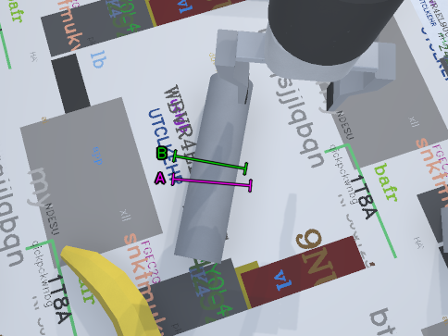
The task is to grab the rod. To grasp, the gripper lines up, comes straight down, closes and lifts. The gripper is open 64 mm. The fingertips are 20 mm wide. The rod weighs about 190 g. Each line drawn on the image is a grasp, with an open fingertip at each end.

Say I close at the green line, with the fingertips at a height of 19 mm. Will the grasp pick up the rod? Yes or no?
Yes
